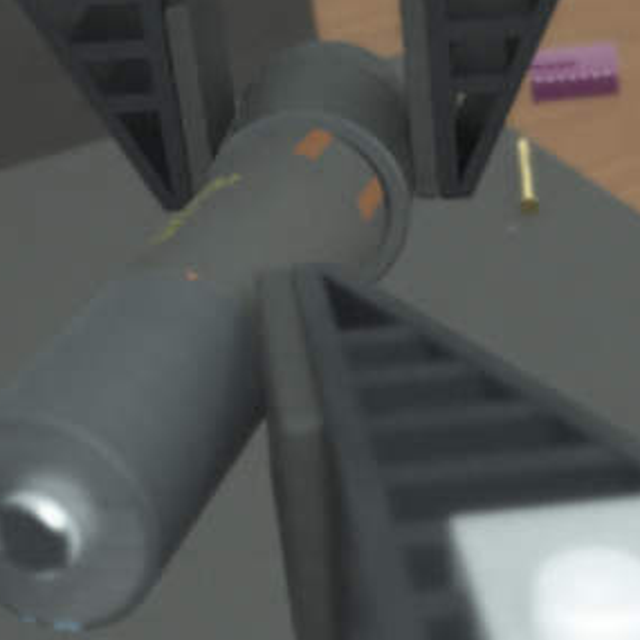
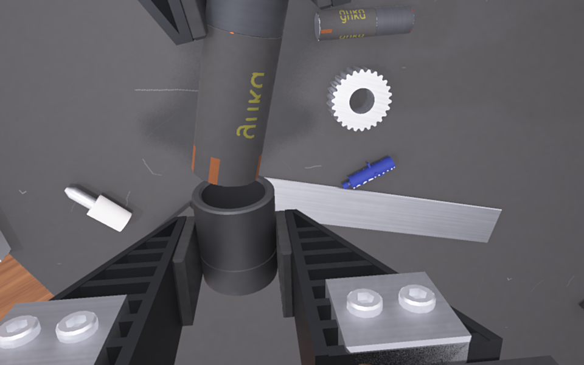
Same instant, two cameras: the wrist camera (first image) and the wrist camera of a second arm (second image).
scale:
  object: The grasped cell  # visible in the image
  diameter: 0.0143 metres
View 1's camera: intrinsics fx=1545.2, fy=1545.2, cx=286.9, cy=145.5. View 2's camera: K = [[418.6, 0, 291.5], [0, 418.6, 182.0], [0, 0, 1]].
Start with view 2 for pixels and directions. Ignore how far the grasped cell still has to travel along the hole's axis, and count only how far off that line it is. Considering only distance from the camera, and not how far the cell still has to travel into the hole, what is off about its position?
It is too close to the camera

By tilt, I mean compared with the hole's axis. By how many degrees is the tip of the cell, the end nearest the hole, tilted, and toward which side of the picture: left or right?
12° to the left

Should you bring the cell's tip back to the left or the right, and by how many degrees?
The right, 12°

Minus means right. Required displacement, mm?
-1.3 mm

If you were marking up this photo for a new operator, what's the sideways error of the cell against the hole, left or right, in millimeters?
Left, 1.3 mm

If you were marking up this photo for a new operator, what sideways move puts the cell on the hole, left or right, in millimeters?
Right, 1.3 mm
